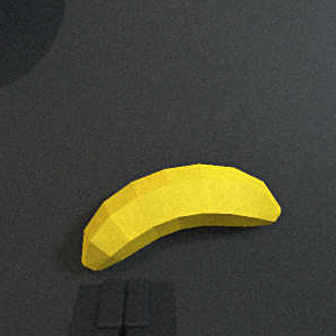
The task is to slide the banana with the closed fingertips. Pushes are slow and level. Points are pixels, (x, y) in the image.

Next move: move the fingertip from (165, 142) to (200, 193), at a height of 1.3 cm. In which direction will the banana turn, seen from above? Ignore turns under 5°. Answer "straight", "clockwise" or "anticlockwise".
clockwise
